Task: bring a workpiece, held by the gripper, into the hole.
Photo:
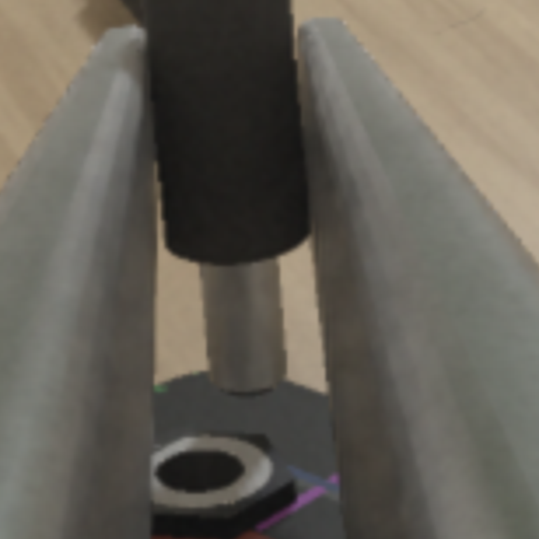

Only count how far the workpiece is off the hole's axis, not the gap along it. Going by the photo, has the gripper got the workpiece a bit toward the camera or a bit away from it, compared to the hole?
A bit away from the camera, 7.4 mm.

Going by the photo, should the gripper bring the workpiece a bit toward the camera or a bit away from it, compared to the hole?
A bit toward the camera, 7.4 mm.

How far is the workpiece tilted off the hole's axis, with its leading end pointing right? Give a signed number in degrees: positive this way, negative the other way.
2

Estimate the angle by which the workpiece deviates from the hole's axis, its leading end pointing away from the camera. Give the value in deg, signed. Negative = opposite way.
-1

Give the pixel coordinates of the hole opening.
(199, 471)

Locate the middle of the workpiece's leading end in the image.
(249, 384)

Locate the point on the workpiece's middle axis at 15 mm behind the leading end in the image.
(232, 181)

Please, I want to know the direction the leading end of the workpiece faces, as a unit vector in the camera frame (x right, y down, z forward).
[0.08, 0.98, 0.20]

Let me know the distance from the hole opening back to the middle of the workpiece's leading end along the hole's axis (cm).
0.24

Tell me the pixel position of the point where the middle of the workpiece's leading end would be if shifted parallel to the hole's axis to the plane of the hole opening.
(250, 416)

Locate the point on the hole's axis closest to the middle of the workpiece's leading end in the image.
(197, 437)
